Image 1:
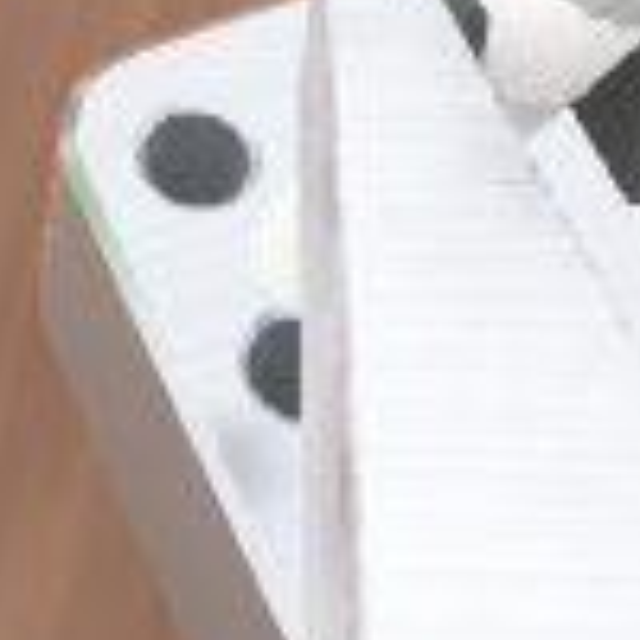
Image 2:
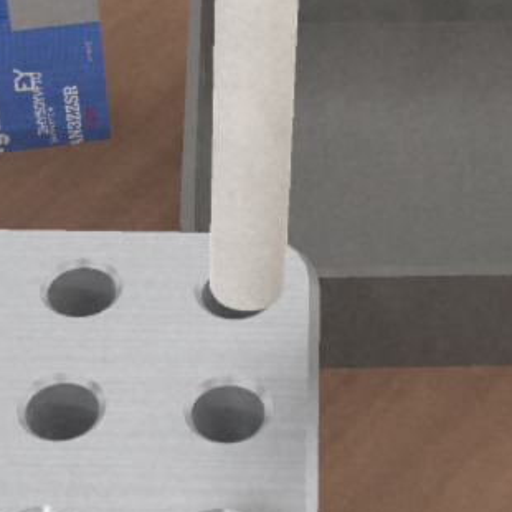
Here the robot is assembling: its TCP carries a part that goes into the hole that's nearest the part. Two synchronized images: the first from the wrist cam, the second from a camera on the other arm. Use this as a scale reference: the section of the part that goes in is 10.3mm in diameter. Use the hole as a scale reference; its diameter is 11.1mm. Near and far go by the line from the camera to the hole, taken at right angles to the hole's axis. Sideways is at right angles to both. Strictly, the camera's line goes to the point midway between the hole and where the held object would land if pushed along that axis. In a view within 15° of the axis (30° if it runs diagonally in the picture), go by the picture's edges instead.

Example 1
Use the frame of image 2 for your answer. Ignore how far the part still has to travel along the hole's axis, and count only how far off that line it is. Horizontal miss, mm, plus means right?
3.3 mm
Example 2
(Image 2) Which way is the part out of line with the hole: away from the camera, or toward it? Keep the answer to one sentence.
It is out of line toward the camera.
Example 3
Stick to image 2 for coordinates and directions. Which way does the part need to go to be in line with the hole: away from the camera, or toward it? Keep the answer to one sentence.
It needs to go away from the camera.
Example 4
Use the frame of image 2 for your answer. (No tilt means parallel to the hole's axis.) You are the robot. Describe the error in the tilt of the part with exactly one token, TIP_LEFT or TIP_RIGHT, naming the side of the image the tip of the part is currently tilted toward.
TIP_LEFT
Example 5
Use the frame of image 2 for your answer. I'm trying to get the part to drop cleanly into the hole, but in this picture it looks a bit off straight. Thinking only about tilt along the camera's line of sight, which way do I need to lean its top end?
Toward the camera
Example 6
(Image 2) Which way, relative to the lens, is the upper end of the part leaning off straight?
Away from the lens
